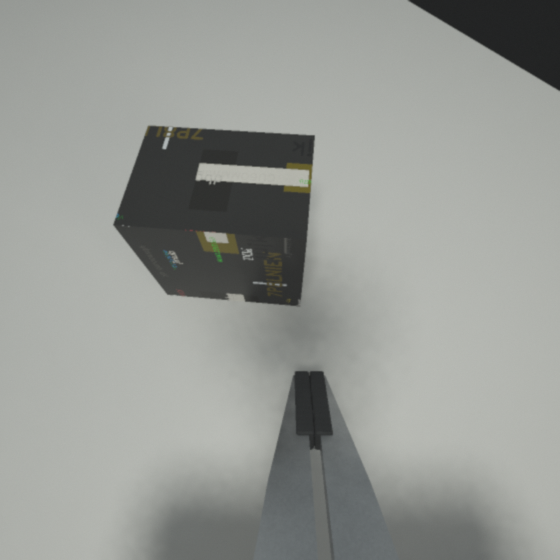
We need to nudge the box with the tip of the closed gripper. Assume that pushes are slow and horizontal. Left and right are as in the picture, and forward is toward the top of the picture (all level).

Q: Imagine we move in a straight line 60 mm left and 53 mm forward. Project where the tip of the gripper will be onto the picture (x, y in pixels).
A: (187, 271)

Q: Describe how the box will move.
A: It slides, and turns clockwise by about 20° (seen from above).
